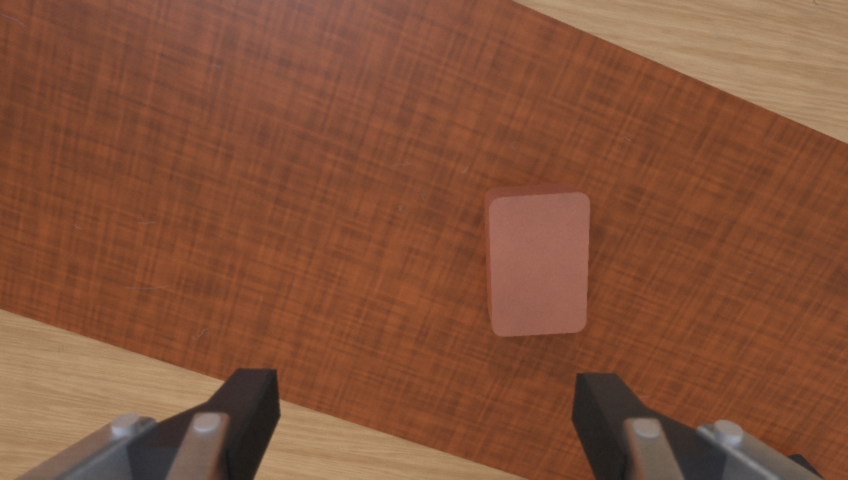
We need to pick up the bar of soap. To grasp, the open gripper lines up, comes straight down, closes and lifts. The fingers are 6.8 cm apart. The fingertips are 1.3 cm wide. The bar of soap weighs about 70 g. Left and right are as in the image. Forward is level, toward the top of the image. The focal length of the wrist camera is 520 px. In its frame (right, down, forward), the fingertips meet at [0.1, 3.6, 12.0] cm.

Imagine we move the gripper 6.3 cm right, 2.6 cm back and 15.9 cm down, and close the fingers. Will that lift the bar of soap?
Yes.

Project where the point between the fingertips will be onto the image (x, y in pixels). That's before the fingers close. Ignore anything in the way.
[545, 261]

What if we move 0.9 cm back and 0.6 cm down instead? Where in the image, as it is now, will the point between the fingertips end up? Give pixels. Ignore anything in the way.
[425, 412]
